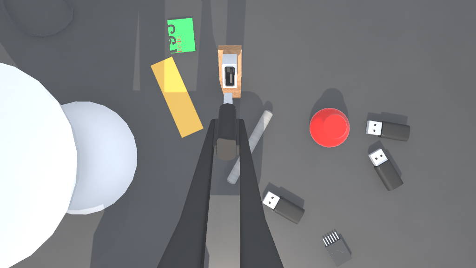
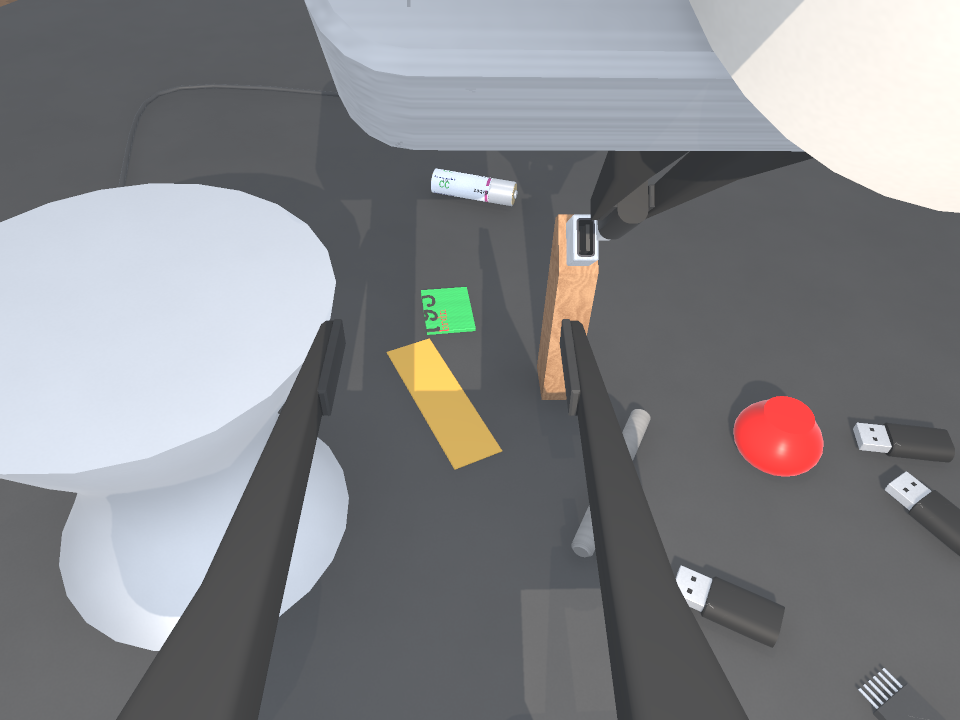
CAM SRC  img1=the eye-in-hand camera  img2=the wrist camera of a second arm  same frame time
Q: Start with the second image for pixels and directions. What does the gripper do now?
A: It's lined up and straight, so guide it straight in.
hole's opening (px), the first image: (229, 76)
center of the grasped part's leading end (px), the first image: (228, 101)
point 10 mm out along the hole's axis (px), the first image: (229, 85)
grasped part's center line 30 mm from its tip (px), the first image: (226, 138)
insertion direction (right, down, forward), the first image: [0.00, -0.66, 0.75]
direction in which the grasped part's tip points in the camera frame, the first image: [0.00, -0.66, 0.75]
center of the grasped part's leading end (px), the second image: (602, 222)
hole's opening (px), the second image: (585, 237)
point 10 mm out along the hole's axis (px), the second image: (591, 232)
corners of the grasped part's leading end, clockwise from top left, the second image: (595, 204), (609, 203), (609, 240), (596, 240)
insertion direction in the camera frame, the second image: [-0.06, 0.01, 1.00]
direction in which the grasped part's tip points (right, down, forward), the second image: [-0.06, 0.01, 1.00]
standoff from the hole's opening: 27 mm
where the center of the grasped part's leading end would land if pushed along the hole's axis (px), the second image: (585, 237)
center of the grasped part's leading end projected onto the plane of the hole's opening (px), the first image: (229, 76)
